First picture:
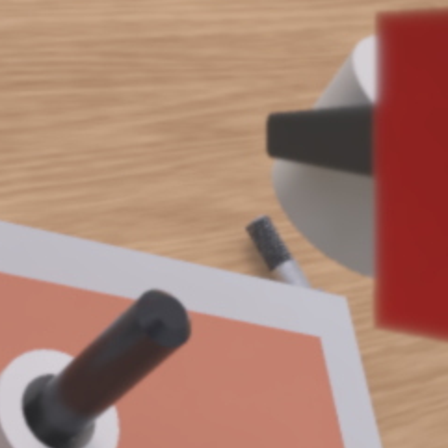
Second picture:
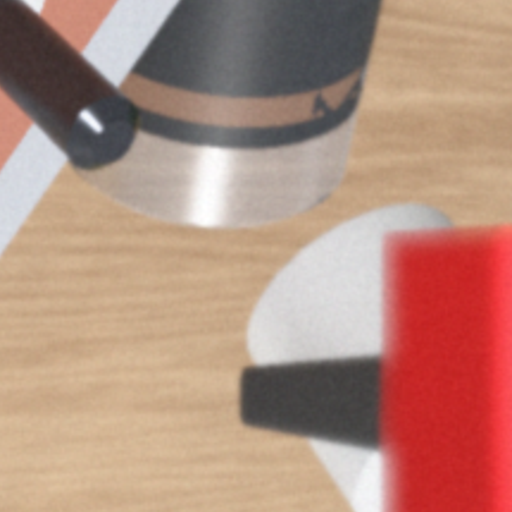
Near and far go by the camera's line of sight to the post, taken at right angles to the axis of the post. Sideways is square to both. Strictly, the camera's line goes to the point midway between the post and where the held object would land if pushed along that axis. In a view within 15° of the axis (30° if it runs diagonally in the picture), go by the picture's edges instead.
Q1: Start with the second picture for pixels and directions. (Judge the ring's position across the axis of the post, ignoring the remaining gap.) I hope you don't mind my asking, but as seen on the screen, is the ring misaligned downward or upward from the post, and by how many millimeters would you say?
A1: Upward, 4.6 mm

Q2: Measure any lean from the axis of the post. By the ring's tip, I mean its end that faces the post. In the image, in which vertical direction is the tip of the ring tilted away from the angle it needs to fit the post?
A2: Up
